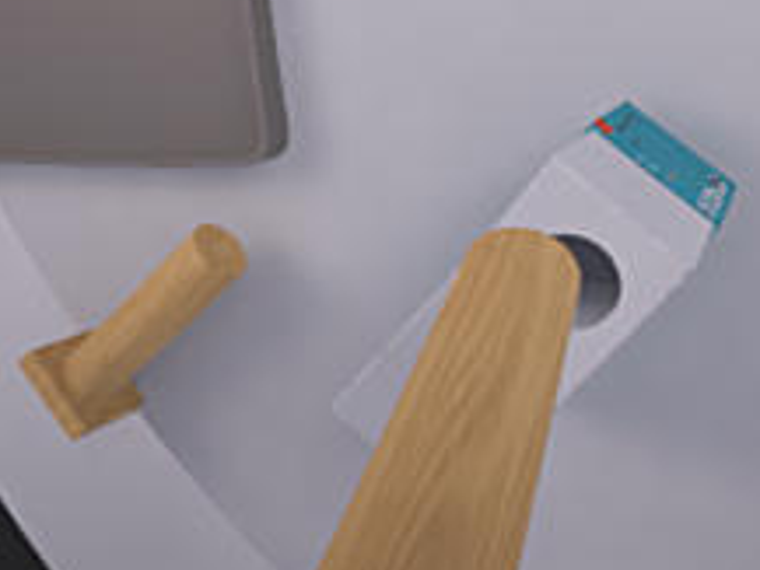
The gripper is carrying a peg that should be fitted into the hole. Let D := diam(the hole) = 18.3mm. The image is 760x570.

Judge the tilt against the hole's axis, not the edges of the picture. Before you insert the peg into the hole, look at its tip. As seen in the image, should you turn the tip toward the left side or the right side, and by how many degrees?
The right side, 9 degrees
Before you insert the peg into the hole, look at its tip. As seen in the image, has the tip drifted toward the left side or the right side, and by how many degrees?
The left side, 9 degrees
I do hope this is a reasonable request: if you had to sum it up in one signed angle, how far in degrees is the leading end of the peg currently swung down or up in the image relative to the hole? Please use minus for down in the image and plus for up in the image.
+13°
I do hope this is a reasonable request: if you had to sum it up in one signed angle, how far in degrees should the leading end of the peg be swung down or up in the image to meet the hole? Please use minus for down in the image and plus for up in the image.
-13°
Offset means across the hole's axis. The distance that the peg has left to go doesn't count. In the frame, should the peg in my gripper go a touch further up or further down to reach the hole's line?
down
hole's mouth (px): [568, 282]
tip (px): [520, 276]
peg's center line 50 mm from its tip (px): [437, 523]
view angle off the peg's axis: 34°
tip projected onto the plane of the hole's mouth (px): [569, 230]
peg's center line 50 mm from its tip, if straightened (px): [351, 423]
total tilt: 16°
